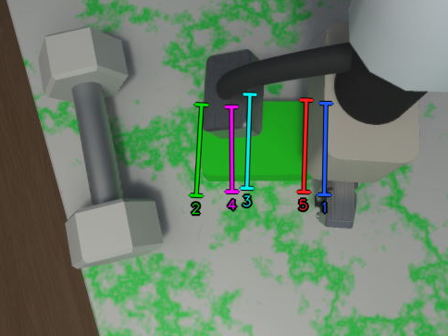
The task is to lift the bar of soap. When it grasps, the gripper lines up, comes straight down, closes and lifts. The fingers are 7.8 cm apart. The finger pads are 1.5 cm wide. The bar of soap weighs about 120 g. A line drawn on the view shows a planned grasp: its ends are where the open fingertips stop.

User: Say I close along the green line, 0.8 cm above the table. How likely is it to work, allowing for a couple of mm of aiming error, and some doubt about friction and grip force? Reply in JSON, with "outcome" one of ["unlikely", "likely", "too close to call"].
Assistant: {"outcome": "unlikely"}
